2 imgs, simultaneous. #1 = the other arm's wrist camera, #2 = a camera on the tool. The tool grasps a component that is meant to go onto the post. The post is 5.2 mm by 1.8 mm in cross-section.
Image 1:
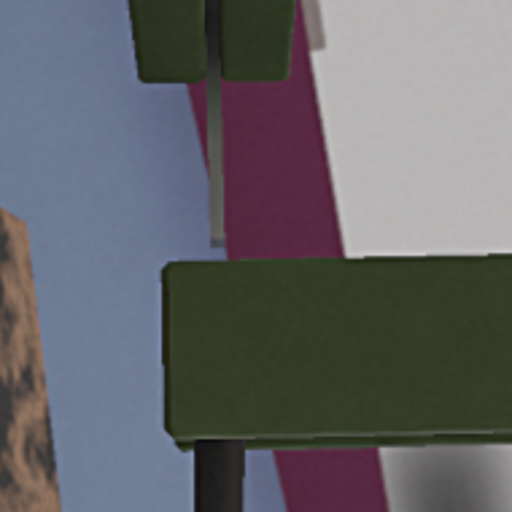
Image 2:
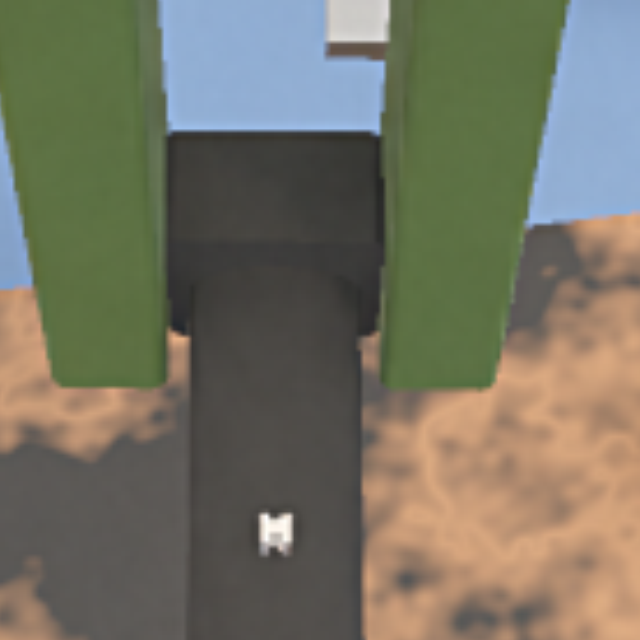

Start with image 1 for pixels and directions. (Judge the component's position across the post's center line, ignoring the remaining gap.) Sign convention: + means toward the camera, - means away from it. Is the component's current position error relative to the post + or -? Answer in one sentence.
The error is +.

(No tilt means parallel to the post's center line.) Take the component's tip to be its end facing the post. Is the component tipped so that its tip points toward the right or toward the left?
Its tip points toward the right.
